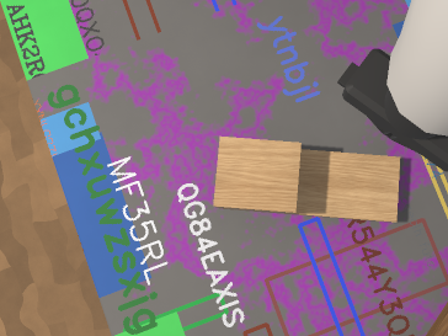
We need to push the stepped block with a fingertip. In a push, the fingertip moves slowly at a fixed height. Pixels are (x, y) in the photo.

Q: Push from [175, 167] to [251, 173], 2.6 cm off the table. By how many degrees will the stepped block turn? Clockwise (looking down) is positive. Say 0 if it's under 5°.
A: 0
